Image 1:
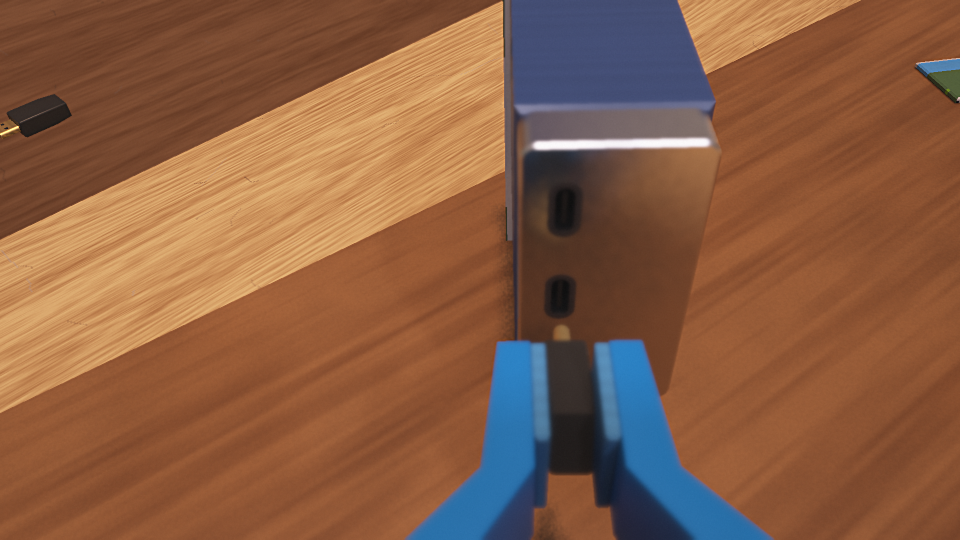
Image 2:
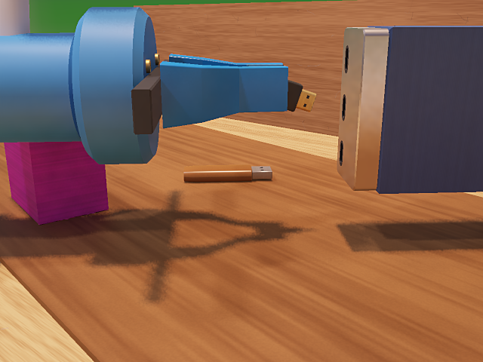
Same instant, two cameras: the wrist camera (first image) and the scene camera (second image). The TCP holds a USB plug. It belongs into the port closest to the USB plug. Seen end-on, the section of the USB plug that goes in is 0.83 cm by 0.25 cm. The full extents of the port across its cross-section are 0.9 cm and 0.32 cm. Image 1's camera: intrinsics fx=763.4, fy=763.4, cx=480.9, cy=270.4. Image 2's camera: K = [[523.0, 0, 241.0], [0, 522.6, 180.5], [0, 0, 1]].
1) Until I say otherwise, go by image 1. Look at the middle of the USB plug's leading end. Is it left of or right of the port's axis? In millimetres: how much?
Left, 0.5 mm

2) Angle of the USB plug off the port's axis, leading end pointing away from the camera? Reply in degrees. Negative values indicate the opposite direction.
+18

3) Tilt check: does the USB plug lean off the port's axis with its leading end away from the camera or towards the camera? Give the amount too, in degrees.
Away, 18°

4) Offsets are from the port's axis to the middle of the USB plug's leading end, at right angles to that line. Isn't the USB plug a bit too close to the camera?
Yes

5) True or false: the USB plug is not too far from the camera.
True

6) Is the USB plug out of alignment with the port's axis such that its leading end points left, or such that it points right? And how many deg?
Left, 1°

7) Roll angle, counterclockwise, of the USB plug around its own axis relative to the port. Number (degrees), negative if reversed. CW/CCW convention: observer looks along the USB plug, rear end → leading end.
0
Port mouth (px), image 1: (559, 297)
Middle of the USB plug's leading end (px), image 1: (560, 346)
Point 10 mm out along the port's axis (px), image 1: (563, 340)
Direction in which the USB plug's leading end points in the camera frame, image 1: [0.04, -0.44, 0.90]
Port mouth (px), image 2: (343, 107)
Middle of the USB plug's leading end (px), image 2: (313, 103)
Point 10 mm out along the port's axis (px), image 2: (320, 107)
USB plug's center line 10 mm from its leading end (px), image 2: (291, 95)
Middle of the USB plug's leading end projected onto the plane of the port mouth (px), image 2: (343, 102)
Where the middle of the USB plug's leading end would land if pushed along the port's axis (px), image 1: (556, 289)
